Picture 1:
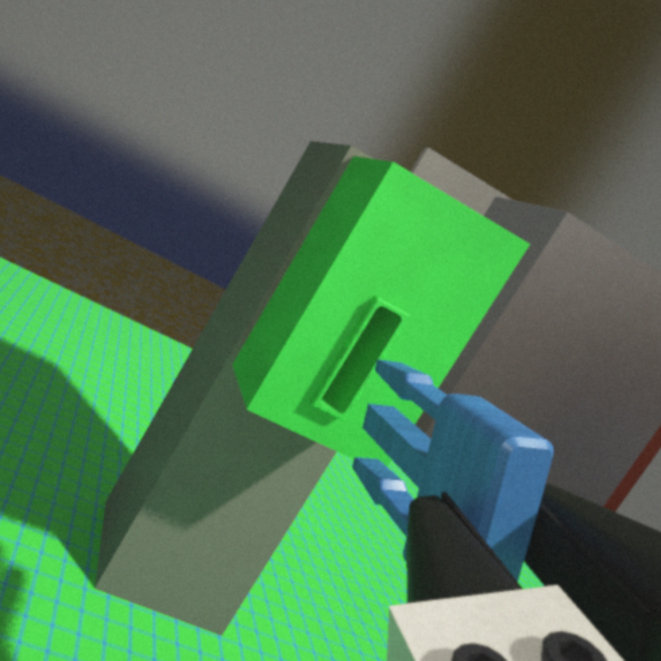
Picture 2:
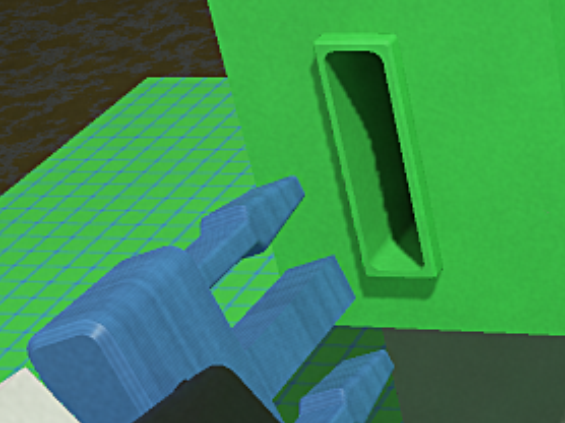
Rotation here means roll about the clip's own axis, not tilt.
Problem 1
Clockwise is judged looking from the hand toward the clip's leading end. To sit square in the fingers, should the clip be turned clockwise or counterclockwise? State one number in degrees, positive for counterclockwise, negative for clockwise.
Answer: 13

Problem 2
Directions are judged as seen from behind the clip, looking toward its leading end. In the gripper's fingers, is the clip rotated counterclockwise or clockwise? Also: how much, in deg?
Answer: clockwise, 13°

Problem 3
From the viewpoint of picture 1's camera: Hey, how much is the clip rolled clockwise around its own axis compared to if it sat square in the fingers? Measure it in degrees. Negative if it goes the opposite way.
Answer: 13

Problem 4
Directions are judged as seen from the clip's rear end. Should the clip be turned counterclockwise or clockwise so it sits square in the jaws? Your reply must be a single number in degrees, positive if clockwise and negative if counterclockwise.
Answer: -13
